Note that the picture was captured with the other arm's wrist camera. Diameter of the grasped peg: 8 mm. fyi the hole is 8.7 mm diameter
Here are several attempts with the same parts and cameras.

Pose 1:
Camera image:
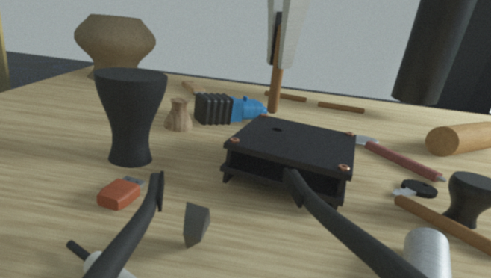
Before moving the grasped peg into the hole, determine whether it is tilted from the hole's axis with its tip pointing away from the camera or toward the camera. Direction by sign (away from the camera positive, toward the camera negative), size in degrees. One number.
5
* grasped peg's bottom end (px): (271, 112)
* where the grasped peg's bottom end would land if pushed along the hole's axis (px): (268, 125)
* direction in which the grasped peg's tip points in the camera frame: [-0.03, 0.87, 0.50]
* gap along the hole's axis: 1.07 cm

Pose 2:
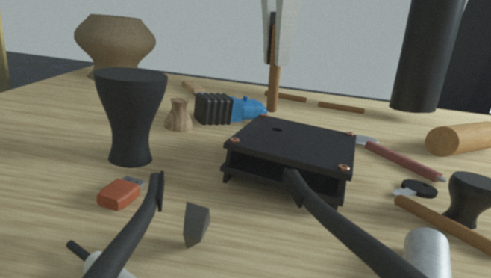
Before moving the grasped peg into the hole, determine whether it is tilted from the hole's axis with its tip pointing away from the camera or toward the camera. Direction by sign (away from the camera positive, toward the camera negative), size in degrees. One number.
0
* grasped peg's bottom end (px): (271, 111)
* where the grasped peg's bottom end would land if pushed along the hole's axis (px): (268, 125)
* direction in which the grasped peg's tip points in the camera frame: [0.00, 0.92, 0.40]
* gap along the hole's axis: 1.10 cm

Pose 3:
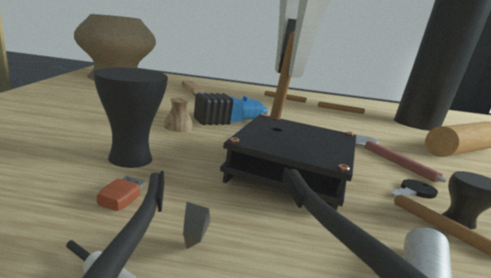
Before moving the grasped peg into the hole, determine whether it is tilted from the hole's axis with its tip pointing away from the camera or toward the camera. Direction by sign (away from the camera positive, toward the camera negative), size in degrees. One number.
8
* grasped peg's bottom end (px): (274, 119)
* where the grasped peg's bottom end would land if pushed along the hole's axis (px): (272, 127)
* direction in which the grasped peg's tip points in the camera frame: [-0.10, 0.82, 0.56]
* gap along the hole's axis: 0.71 cm
